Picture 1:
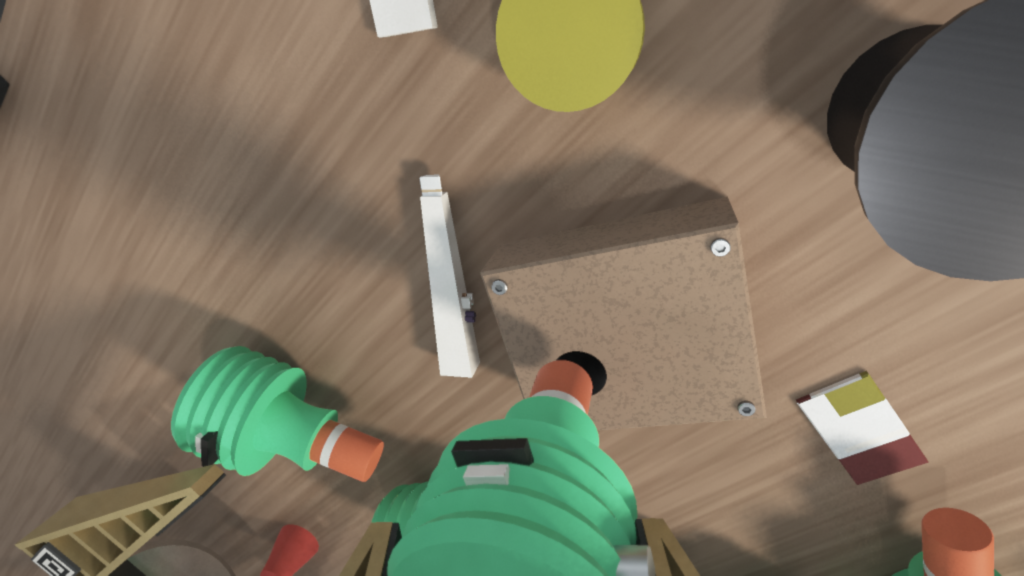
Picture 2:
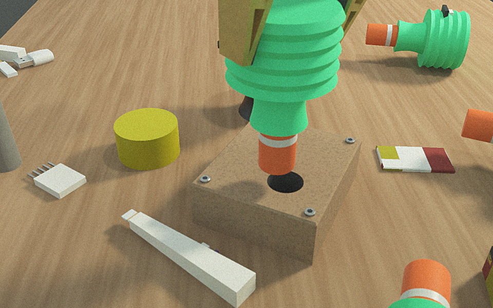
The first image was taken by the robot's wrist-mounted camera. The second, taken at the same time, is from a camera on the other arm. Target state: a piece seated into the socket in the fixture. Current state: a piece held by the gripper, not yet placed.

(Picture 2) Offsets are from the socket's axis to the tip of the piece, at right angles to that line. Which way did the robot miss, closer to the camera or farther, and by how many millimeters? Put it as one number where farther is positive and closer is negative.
-1 mm
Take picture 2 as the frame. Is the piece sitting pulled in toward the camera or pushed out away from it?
Pulled in toward the camera, 1 mm.
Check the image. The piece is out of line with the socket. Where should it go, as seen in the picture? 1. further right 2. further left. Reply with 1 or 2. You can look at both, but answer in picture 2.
1
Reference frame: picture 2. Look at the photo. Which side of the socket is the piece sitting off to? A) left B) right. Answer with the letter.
A
